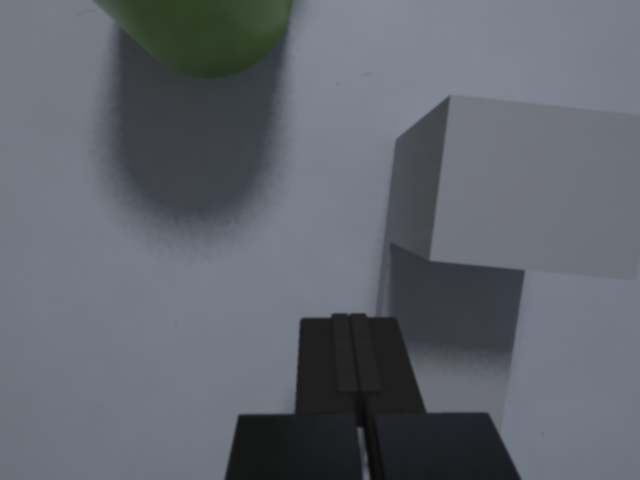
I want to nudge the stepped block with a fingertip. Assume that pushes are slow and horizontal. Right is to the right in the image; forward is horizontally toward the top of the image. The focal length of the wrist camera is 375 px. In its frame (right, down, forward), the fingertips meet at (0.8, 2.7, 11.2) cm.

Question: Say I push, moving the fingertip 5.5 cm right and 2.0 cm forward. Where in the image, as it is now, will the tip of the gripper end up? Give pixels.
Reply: (535, 264)

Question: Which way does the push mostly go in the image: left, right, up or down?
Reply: right

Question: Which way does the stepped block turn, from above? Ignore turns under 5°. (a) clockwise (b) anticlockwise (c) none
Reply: c
